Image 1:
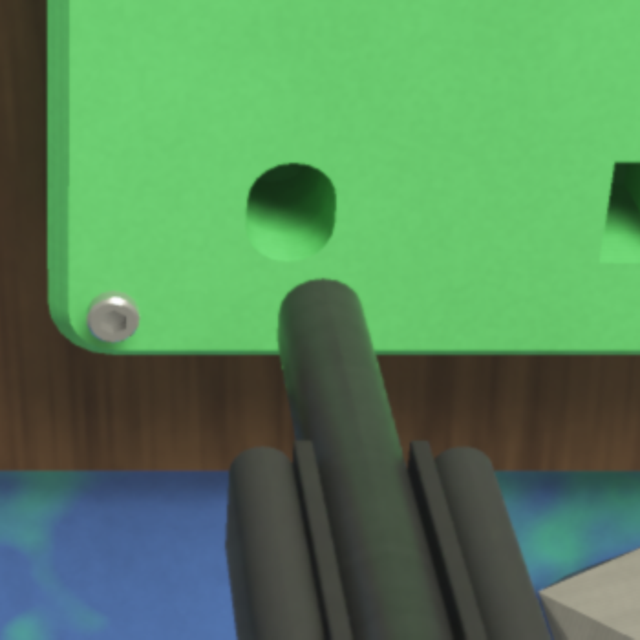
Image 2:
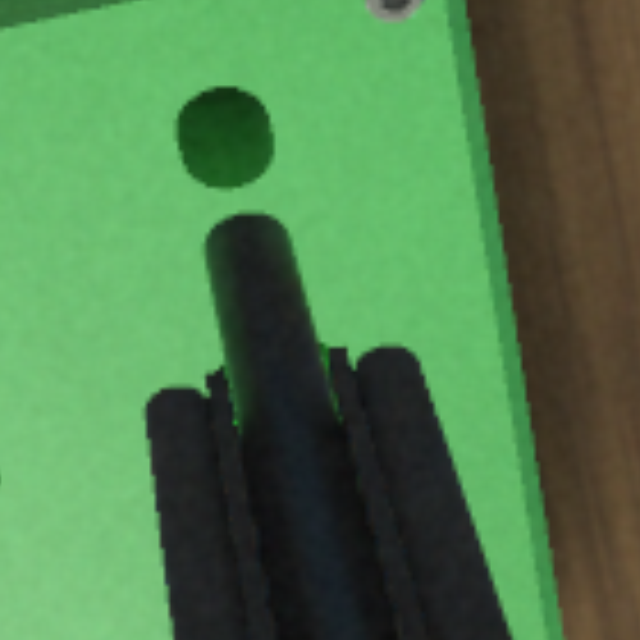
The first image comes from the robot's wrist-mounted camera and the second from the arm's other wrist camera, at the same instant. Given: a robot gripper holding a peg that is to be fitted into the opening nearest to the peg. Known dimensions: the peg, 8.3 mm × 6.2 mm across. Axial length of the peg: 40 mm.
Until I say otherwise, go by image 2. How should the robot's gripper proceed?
It's lined up and straight, so guide it straight in.
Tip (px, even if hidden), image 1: [318, 322]
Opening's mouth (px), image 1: [291, 212]
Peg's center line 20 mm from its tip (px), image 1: [360, 504]
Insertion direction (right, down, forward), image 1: [0.00, -0.41, 0.91]
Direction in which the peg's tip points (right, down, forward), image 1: [0.00, -0.41, 0.91]
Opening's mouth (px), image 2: [225, 138]
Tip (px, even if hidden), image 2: [249, 257]
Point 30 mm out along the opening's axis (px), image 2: [285, 396]
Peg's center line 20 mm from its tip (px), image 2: [295, 455]
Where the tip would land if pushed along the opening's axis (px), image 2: [222, 138]
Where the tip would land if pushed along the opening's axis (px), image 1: [293, 213]
